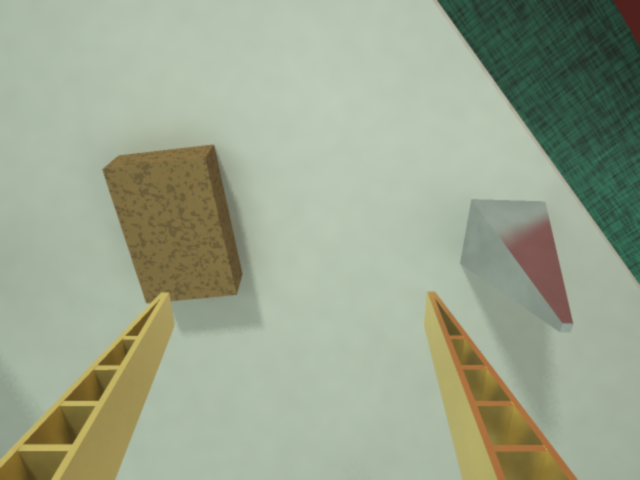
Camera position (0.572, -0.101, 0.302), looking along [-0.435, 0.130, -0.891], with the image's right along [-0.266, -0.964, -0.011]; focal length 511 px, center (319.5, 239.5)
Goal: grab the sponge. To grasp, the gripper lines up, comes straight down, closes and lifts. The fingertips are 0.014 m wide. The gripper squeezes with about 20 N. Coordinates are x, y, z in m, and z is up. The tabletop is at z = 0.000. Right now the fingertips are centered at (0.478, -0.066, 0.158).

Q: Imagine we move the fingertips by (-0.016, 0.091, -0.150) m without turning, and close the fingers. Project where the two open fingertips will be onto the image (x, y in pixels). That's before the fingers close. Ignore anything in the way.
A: (113, 224) and (248, 224)

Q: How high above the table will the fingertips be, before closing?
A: 0.008 m

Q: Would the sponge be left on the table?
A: No.

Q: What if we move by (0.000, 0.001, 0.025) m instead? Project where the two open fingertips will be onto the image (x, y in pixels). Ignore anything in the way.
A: (146, 357) and (436, 357)

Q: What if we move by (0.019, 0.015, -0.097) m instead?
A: (181, 172) and (355, 171)
